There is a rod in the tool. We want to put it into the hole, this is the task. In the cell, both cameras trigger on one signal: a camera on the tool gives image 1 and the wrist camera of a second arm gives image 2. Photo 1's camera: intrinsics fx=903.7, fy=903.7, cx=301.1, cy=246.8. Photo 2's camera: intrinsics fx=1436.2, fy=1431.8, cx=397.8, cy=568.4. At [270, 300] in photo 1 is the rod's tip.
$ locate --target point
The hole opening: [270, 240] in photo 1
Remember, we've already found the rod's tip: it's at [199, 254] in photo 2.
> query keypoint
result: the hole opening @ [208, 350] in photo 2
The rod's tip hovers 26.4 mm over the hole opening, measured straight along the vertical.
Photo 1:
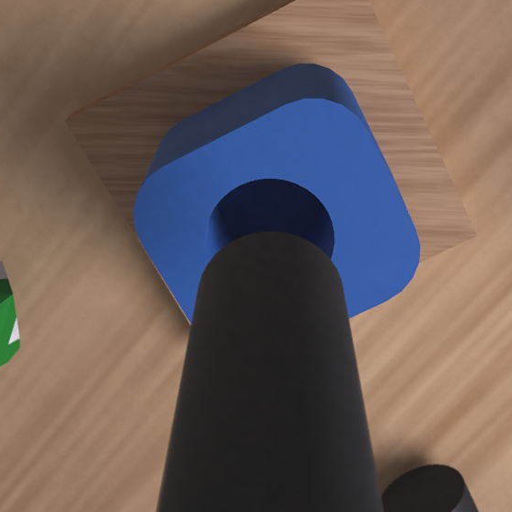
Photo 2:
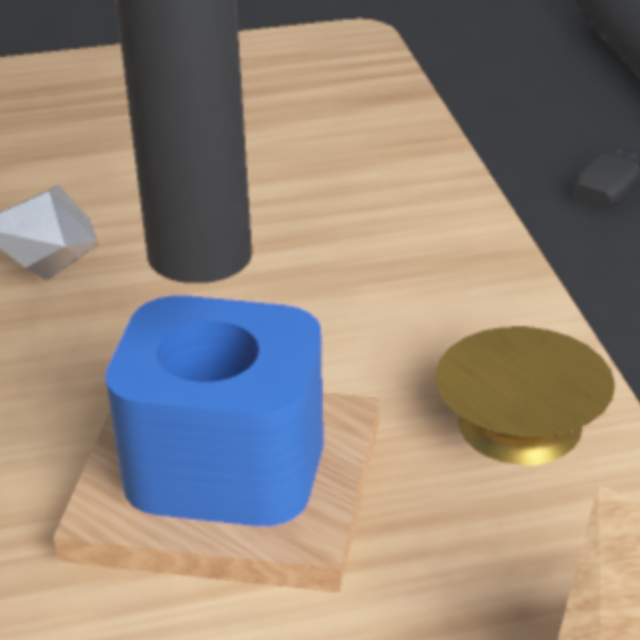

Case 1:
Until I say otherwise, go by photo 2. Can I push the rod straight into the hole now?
Yes. It's lined up and straight, so slide it straight in.
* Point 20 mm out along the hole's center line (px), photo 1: [269, 284]
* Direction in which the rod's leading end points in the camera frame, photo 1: [-0.03, -0.37, 0.93]
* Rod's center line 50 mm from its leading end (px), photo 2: [179, 34]
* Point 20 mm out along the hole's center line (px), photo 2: [201, 278]
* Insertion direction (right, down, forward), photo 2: [-0.02, 0.71, 0.71]
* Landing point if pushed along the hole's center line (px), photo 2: [208, 351]
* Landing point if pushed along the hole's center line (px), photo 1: [271, 240]
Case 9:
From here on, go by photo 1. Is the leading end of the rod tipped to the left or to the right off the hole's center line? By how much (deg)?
0°
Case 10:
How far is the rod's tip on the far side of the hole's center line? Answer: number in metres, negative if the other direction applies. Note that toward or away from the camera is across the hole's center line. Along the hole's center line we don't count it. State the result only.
0.0000
